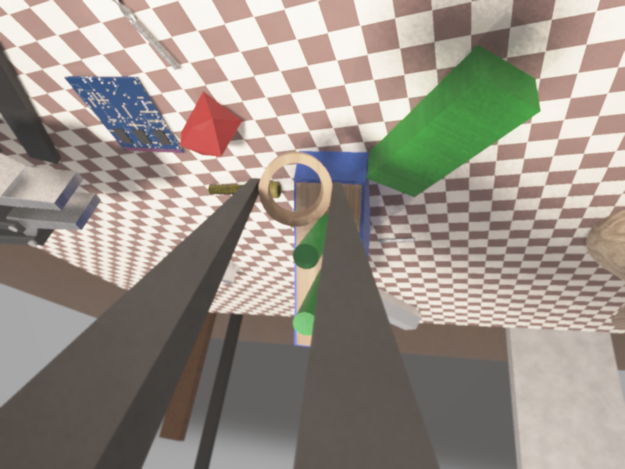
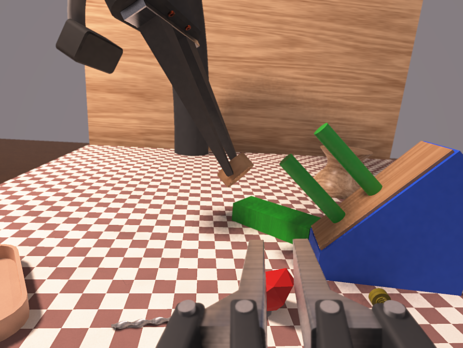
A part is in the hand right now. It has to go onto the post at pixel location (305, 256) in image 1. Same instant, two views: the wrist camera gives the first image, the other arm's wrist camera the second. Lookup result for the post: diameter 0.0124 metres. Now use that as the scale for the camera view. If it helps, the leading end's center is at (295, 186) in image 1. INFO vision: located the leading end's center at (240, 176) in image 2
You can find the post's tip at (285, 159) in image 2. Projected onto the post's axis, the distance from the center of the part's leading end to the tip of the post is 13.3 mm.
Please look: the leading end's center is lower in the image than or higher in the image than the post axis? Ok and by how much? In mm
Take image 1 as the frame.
35 mm higher
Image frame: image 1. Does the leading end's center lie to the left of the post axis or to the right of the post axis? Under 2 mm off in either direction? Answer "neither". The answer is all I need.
neither
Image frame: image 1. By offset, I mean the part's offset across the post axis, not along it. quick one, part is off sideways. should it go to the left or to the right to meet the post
to the right
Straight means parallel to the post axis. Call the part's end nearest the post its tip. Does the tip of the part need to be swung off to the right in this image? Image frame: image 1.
Yes.
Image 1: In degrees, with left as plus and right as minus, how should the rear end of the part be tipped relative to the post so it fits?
+14°
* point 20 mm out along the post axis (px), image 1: (295, 272)
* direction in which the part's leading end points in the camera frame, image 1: [-0.05, -0.25, 0.97]
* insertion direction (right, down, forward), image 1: [0.20, -0.25, 0.95]
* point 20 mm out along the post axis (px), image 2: (267, 140)
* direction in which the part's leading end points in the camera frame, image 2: [0.65, 0.75, -0.13]
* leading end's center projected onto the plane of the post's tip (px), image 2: (252, 188)
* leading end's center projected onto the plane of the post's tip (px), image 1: (302, 181)
